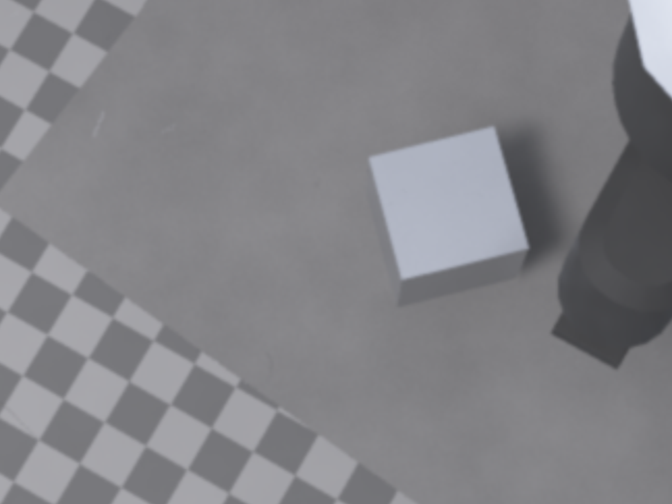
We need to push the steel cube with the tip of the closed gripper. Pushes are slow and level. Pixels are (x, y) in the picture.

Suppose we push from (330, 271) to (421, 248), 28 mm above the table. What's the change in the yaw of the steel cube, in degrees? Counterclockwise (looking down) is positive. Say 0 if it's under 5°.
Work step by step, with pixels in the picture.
In the picture, it goes mostly right.
The center of mass is at (444, 219). Projected to the push's height, it's at (446, 208).
The push's line passes below the center of mass.
Pushing right, below the center of mass, turns it counterclockwise.
Answer: 22
